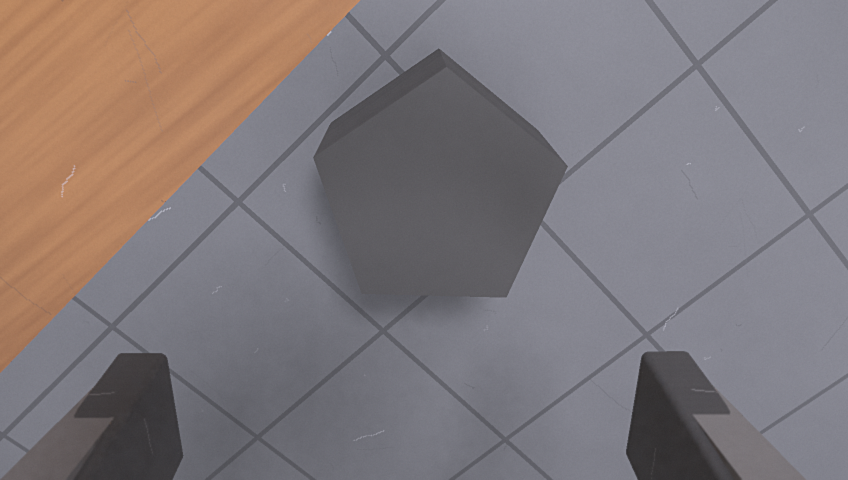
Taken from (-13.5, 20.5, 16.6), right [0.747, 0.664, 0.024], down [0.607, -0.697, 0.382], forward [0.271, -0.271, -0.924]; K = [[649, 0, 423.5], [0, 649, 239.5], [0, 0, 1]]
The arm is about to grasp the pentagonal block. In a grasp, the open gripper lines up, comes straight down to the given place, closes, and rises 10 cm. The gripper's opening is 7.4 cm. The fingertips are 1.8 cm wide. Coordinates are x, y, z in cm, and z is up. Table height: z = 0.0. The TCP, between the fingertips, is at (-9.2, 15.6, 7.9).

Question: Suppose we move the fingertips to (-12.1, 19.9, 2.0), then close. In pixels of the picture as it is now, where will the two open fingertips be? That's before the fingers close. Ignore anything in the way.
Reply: (261, 39) and (603, 42)

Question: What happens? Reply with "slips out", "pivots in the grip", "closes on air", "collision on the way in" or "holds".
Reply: slips out
